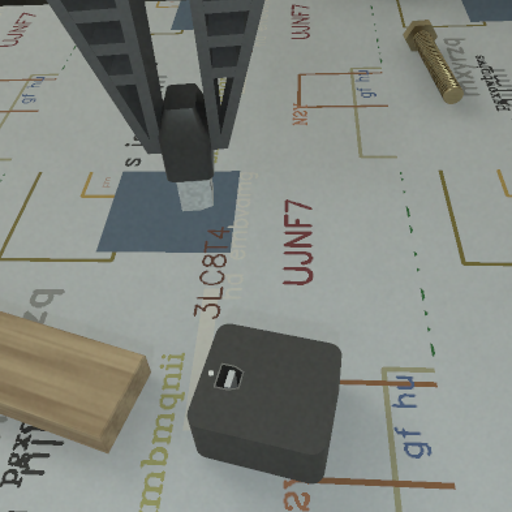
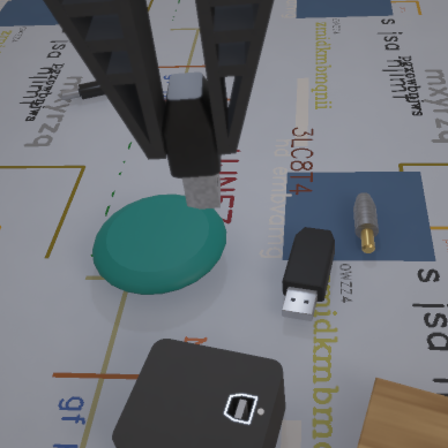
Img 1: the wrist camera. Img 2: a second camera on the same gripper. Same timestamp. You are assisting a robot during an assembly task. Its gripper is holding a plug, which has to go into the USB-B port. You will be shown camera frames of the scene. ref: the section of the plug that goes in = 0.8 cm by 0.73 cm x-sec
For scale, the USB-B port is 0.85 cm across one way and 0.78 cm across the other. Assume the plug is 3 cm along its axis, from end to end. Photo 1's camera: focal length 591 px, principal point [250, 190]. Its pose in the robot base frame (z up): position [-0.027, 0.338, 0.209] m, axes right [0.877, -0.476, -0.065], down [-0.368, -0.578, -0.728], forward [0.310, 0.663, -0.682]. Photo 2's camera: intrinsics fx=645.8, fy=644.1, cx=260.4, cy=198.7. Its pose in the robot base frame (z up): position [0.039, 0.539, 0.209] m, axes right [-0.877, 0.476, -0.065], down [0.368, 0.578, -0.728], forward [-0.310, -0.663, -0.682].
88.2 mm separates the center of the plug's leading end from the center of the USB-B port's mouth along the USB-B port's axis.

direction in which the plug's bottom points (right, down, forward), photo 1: [0.06, 0.73, 0.68]
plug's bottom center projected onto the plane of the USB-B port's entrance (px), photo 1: [230, 384]

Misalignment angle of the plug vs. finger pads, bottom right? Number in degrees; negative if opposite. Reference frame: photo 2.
0
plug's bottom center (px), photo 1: [198, 199]

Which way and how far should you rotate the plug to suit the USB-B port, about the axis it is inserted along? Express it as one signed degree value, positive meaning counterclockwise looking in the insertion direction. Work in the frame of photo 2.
-17°
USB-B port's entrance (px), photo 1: [229, 377]
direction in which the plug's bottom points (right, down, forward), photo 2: [0.06, 0.73, 0.68]

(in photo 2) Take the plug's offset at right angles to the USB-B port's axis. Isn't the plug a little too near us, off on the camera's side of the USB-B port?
No

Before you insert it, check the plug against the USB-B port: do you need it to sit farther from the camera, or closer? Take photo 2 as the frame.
Closer
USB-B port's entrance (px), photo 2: [240, 407]
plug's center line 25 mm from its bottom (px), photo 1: [183, 114]
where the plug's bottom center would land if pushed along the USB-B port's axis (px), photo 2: [238, 399]
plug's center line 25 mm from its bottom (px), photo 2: [188, 105]
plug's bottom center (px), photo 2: [204, 197]
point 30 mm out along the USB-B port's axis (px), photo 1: [220, 328]

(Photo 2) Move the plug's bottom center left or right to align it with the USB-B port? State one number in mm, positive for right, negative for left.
0.0
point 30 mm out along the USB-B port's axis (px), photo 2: [231, 353]
